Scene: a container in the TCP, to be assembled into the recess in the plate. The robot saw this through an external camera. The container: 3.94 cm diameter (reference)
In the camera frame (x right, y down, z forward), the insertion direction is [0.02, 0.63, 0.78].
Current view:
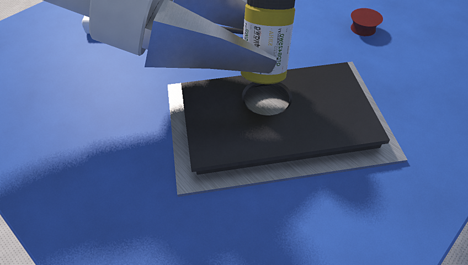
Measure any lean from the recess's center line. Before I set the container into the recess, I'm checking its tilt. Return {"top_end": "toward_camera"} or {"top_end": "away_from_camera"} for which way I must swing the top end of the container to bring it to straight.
{"top_end": "toward_camera"}
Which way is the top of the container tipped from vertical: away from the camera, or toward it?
away
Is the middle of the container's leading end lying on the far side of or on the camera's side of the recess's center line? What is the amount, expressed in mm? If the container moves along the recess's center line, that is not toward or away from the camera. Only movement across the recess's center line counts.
5.9 mm to the far side
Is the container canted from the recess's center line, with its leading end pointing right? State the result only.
no
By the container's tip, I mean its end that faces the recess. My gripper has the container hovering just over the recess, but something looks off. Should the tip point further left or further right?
Further right.
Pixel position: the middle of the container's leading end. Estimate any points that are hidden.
(263,76)
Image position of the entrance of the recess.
(266,96)
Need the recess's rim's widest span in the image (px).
46
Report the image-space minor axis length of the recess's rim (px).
33
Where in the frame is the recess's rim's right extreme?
(289,98)
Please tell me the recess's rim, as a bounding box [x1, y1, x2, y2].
[244, 80, 289, 113]
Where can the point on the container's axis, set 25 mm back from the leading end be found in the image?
(266,47)
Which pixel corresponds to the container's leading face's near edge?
(262,83)
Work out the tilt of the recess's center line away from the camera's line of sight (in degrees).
45
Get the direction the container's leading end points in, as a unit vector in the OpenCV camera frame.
[-0.05, 0.87, 0.49]
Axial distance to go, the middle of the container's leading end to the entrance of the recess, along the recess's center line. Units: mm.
18.6 mm
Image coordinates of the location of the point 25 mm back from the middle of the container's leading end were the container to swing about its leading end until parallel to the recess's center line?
(264,53)
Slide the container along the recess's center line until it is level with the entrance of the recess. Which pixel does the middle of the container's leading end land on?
(261,91)
